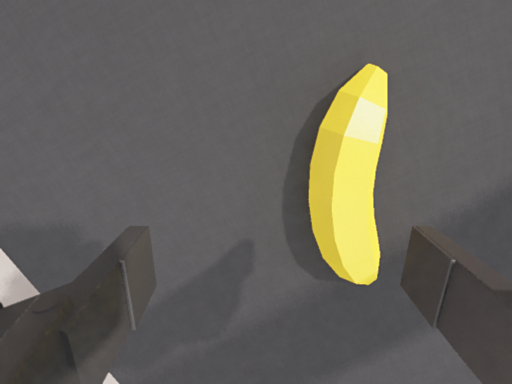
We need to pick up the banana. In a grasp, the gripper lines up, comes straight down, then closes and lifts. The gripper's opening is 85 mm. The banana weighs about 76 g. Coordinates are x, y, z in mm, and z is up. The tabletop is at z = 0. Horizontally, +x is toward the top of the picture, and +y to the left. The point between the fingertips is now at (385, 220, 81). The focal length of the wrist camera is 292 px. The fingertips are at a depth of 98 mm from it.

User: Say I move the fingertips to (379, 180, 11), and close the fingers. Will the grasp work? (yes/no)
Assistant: yes

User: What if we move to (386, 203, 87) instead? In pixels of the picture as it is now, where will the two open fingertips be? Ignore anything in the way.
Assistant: (203, 267) and (471, 266)

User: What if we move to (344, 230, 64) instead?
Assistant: (155, 318) and (348, 317)

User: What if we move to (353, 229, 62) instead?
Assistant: (156, 298) and (351, 297)

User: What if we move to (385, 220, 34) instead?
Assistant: (183, 203) and (357, 204)

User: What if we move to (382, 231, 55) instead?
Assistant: (147, 231) and (348, 231)

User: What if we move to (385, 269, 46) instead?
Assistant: (67, 214) and (258, 214)

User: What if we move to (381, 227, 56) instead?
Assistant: (158, 233) and (360, 233)
